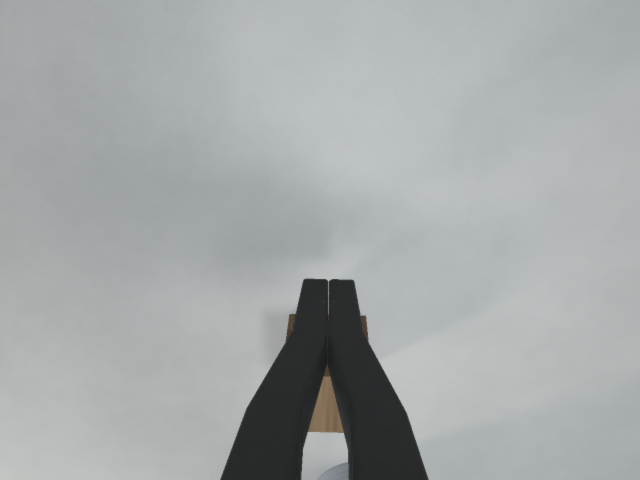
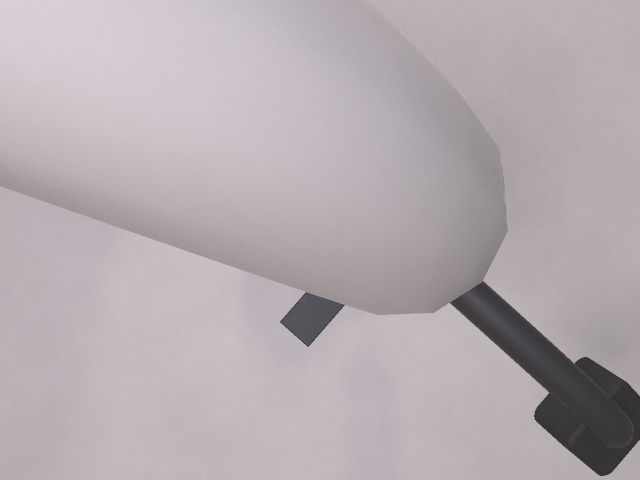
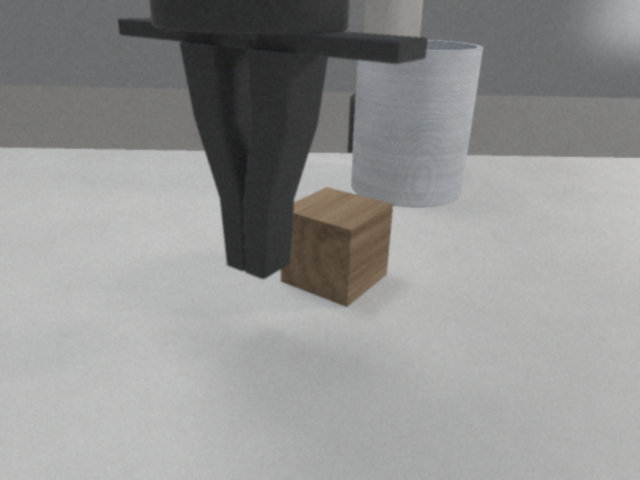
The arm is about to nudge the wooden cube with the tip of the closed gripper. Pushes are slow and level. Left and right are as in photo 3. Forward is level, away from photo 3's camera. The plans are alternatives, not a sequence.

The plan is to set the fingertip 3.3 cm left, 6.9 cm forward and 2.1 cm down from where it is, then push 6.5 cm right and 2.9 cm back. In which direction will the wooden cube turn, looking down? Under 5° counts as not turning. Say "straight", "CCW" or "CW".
CCW

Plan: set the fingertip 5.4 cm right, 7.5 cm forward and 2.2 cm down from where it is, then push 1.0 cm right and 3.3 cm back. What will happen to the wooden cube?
It slides, and turns clockwise by about 30° (seen from above).

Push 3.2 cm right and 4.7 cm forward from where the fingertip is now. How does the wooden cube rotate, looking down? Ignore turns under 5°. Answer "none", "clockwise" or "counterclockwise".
none

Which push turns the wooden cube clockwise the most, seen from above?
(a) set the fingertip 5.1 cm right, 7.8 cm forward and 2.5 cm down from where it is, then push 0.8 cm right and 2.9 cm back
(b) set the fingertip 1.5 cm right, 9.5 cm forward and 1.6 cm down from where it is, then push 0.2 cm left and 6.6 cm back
(a)

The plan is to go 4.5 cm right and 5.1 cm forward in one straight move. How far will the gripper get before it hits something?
About 3.0 cm

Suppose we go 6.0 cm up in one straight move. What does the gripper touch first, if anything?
Nothing

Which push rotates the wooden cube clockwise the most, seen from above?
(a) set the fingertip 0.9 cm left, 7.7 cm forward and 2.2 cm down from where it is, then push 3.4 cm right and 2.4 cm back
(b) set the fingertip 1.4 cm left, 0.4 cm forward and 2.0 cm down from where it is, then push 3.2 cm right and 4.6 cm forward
(b)

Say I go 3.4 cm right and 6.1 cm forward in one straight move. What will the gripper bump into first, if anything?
The wooden cube

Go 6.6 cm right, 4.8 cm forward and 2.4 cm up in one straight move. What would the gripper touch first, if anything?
Nothing

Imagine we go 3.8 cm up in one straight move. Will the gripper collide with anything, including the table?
No.

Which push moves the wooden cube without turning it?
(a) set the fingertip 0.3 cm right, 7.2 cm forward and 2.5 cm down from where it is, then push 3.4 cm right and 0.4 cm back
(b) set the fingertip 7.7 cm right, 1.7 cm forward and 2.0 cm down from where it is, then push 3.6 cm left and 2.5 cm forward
(b)
